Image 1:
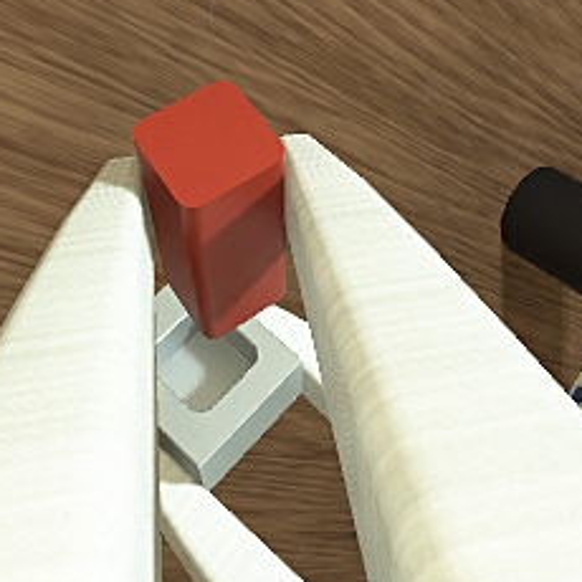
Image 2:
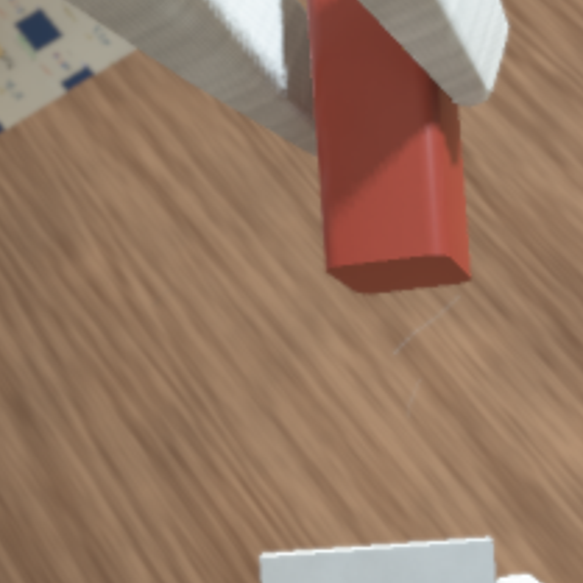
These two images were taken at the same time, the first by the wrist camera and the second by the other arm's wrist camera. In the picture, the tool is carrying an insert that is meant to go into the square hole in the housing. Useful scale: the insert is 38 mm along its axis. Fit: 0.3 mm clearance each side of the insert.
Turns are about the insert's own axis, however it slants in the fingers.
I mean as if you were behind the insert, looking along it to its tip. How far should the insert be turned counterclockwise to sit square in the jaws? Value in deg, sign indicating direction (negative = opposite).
-25

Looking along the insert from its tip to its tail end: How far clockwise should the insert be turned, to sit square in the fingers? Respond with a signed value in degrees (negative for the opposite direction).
-25

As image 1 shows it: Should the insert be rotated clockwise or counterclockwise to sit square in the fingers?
clockwise
